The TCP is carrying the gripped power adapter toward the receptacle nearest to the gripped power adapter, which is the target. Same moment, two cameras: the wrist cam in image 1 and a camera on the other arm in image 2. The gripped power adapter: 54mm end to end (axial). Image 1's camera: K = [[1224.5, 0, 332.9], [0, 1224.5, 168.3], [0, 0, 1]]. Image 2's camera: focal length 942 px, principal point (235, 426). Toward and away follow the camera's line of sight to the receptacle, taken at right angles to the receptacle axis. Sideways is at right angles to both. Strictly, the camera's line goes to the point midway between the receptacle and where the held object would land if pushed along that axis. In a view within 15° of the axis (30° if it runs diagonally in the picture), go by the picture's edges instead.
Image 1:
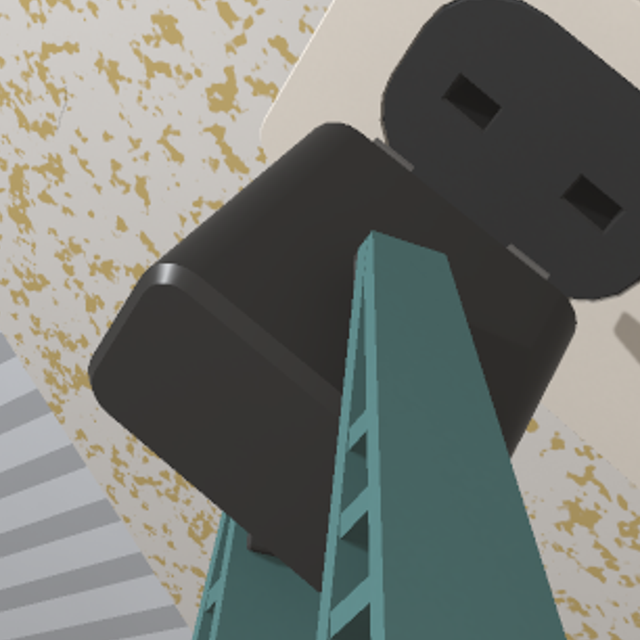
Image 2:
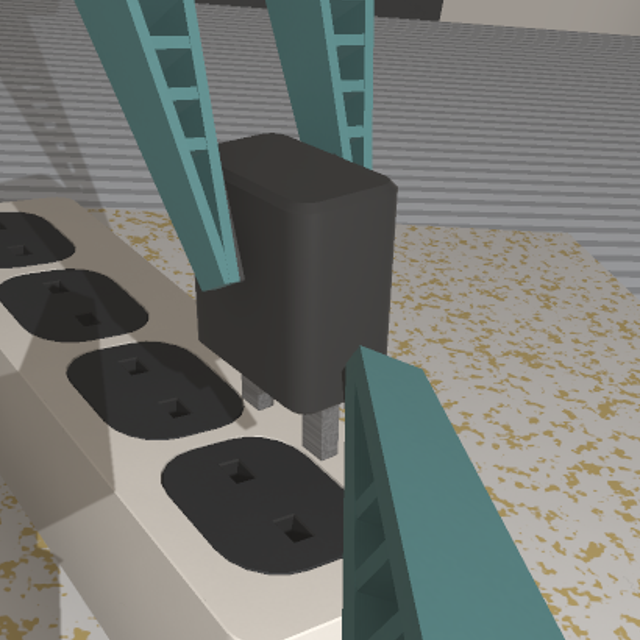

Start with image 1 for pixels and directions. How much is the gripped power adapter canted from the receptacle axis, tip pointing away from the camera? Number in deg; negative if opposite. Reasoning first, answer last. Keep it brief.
Tip at (455, 213)
50 mm back along its center line: (283, 429)
If it were straight, that would be at (235, 439)
The difference has a component of 37.2 px toward the camera
At about 6.32 px/mm, that's 37.2 / 6.32 = 5.9 mm
Its rear end leans asin(5.9 / 50) = 7° that way, so its tip points away from the camera
Answer: +7
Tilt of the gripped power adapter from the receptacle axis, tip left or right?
Left
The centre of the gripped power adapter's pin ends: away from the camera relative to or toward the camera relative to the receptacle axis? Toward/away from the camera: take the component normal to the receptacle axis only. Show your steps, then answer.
Image 1: tip at (455, 213), receptacle at (531, 153)
Image 2: tip at (287, 426), receptacle at (264, 498)
Let g be the gap along the axis, d the offset away from image 1's camera, and s the offset to the right in image 1
s ≈ -1.7 mm
In image 1 it looks 12.3 mm out along the axis: 0.57 g + 0.82 d + 0.01 s = 12.3
In image 2 it looks 2.5 mm across the axis (right is positive): 0.82 d - 0.57 s = 2.5
Solving: g = 18.9 mm, d = 1.9 mm
Answer: Away
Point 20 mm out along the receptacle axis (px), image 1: (470, 218)
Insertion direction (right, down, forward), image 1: [0.51, -0.42, 0.75]
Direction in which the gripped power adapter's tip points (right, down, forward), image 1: [0.42, -0.39, 0.82]
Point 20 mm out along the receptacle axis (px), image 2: (276, 420)
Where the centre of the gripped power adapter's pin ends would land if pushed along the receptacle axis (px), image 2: (276, 501)
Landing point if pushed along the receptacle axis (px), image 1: (515, 153)
